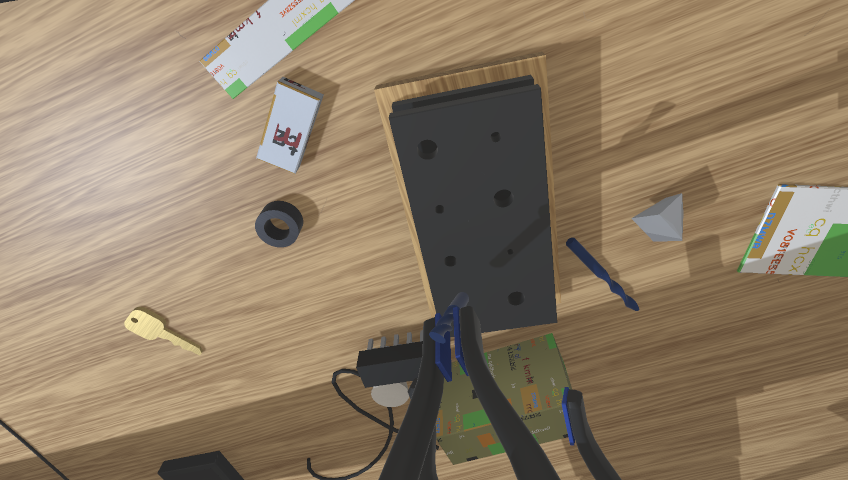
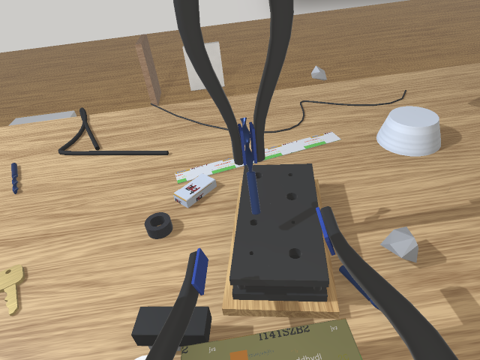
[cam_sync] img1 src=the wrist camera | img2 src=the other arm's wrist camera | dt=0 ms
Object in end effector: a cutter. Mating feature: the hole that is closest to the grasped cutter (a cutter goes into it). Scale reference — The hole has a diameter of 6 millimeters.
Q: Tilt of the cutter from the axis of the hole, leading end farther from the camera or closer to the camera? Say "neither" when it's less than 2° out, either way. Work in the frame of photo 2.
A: Closer
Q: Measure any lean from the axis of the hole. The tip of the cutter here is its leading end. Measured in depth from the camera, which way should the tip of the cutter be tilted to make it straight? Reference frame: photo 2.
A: Away from the camera
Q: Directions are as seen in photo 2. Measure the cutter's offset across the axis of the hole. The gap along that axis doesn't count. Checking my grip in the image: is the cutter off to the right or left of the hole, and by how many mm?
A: Right, 2.3 mm
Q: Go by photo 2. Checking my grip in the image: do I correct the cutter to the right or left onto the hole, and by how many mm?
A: Left, 2.3 mm
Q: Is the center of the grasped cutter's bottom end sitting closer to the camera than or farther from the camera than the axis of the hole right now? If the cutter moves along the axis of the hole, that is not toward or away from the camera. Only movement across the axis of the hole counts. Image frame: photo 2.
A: Closer
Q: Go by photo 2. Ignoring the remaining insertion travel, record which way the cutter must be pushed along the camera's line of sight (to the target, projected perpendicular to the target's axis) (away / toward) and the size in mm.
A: Away, 9.2 mm
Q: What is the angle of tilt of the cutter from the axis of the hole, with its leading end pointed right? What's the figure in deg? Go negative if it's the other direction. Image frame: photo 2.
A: +2
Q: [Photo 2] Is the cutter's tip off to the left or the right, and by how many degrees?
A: The right, 2°
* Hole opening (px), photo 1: (450, 261)
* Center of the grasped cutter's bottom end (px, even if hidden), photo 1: (462, 298)
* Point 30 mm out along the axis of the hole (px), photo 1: (452, 302)
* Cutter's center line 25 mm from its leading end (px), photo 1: (454, 310)
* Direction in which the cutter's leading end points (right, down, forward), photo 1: [0.21, -0.08, 0.98]
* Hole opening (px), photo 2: (253, 222)
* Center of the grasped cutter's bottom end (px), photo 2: (256, 213)
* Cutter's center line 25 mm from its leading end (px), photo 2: (251, 176)
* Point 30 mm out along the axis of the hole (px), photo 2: (250, 189)
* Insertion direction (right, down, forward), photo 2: [0.10, 0.79, 0.61]
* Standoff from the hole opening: 17.0 mm
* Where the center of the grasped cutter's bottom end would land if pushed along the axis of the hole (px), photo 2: (258, 231)
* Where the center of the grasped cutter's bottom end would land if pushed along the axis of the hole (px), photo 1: (460, 275)
